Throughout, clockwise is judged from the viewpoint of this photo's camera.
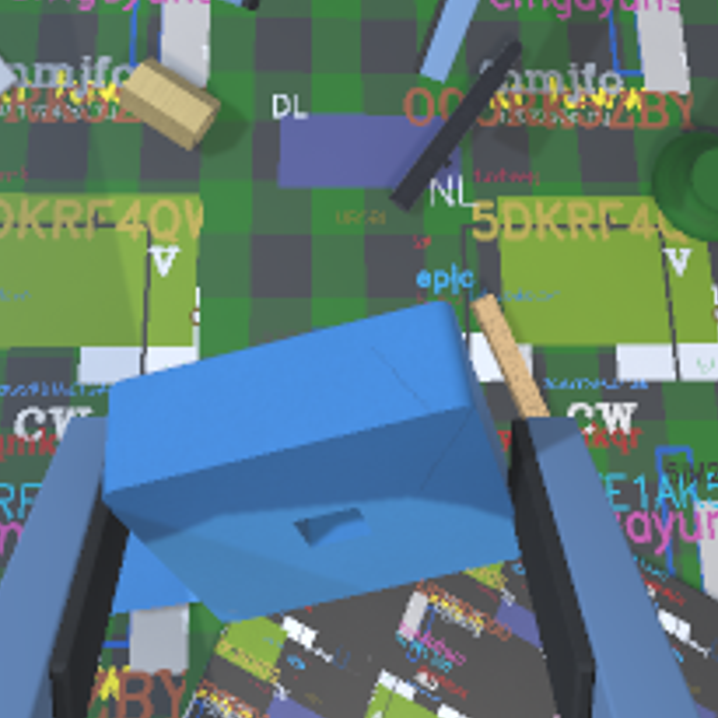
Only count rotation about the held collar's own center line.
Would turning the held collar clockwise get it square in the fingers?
yes
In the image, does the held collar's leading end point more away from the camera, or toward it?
away
